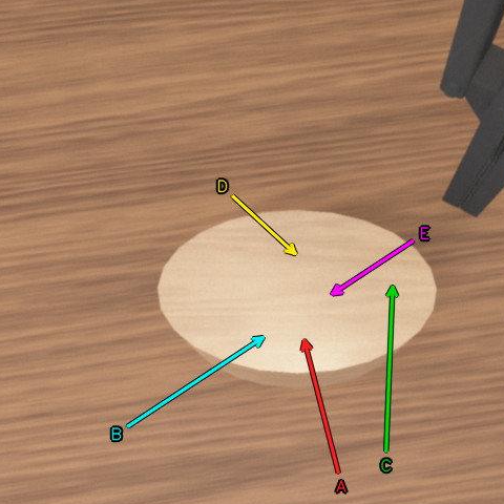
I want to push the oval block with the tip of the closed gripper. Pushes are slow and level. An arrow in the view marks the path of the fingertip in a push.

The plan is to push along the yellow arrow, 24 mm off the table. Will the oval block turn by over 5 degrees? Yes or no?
Yes
